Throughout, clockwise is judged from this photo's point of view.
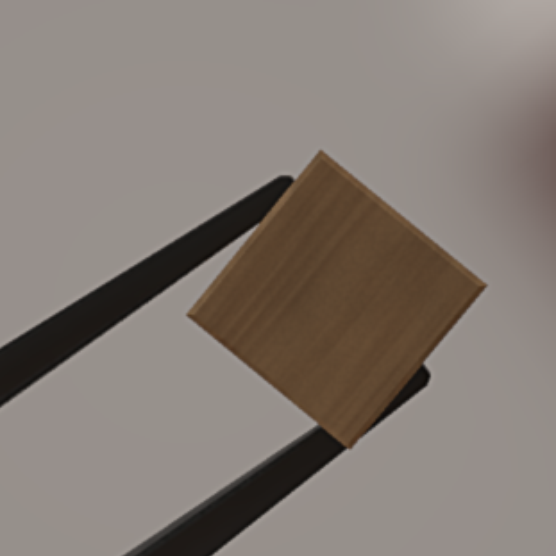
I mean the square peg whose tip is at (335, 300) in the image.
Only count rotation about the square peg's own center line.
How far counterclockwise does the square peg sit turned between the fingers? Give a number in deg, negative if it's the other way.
15.6
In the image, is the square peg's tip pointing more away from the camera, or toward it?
Toward
